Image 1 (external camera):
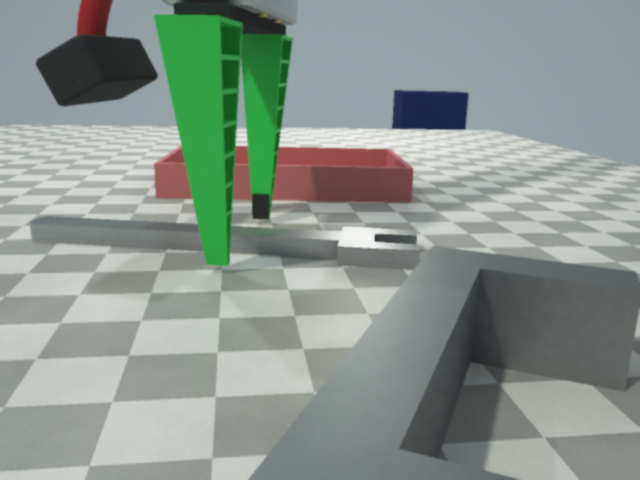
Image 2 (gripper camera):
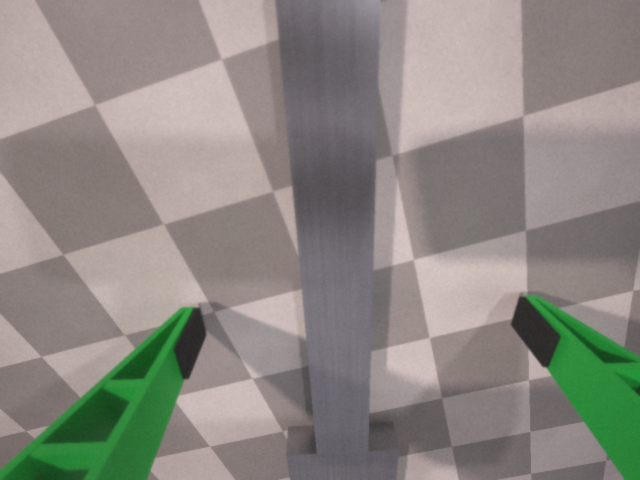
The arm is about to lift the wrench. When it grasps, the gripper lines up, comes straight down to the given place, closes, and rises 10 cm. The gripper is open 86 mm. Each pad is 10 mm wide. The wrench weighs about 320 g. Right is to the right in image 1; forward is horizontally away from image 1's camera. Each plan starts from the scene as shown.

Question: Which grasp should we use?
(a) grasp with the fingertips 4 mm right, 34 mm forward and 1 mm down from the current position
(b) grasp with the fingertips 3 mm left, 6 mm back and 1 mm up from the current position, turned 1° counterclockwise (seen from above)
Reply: (b)
